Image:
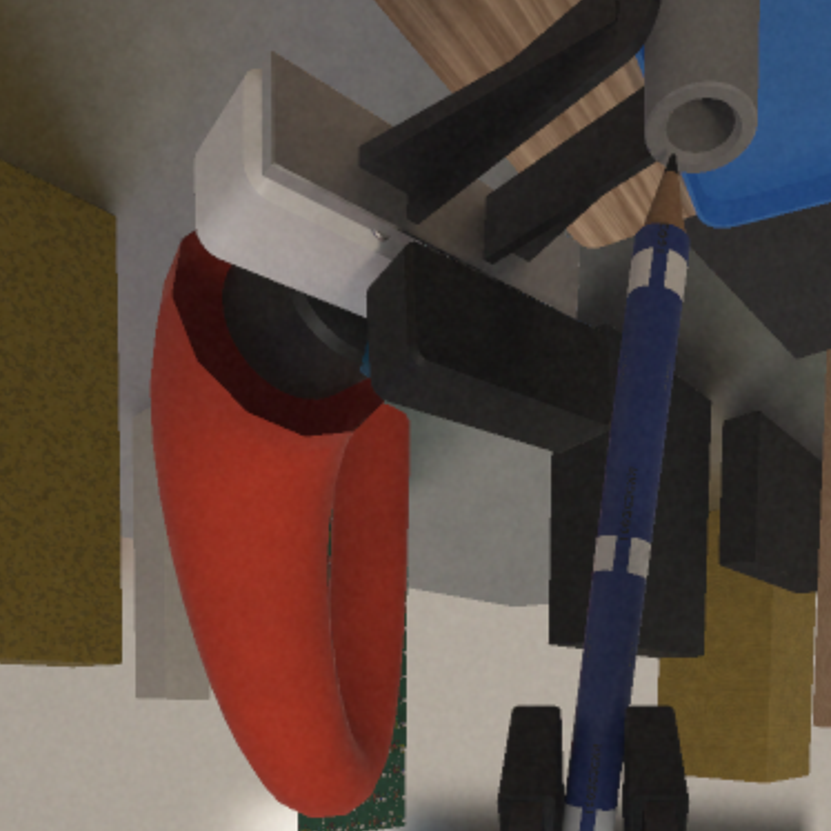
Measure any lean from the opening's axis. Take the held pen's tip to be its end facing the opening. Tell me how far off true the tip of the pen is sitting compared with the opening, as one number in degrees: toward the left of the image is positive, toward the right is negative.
-7.1°
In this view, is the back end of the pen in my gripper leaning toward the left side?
Yes
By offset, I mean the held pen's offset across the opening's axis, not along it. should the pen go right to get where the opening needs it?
yes
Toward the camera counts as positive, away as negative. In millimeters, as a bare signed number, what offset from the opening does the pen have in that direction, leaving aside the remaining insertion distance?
-1.4
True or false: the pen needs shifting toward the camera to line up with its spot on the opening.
True
